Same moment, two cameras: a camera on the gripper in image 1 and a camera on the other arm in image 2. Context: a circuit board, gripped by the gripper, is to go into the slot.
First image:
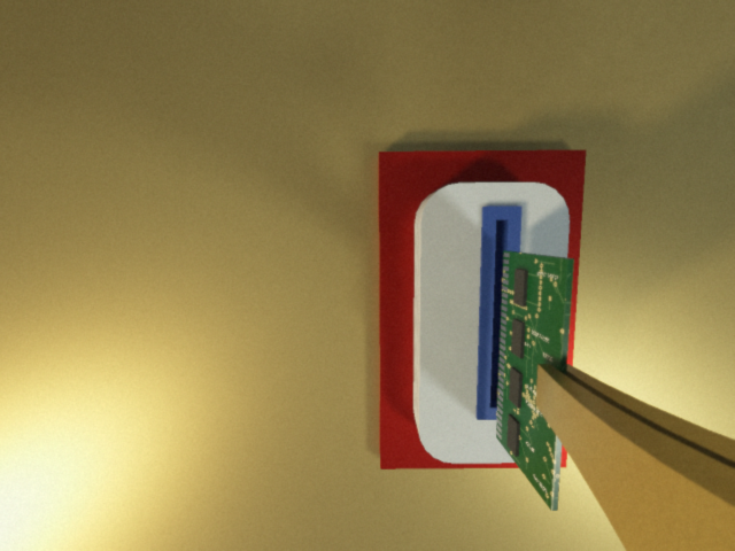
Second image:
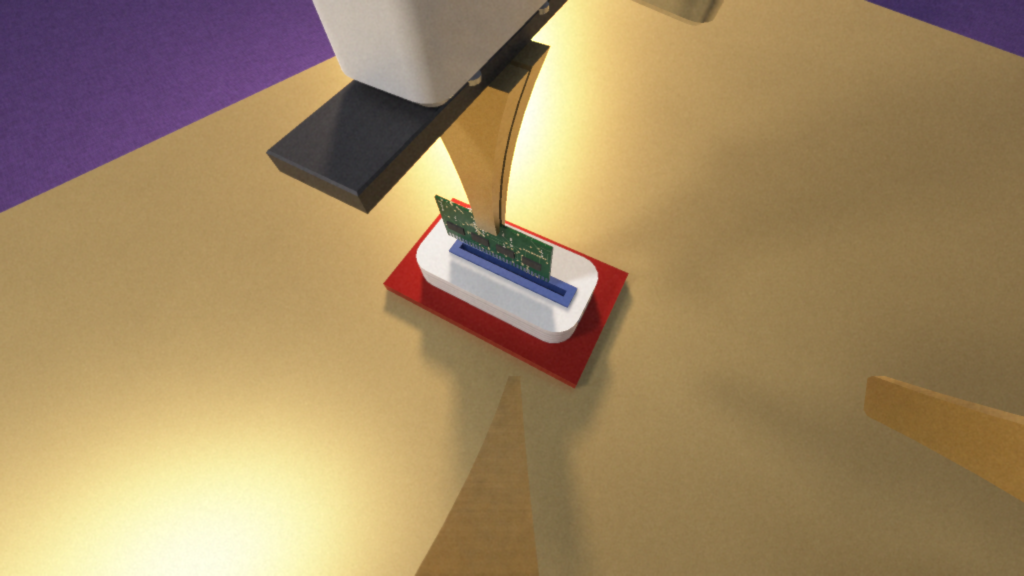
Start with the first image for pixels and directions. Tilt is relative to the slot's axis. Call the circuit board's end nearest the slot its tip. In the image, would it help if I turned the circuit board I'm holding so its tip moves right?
Yes

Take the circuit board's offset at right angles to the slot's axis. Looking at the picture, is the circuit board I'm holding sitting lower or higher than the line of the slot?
lower

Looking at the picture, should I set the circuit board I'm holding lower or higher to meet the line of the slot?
higher
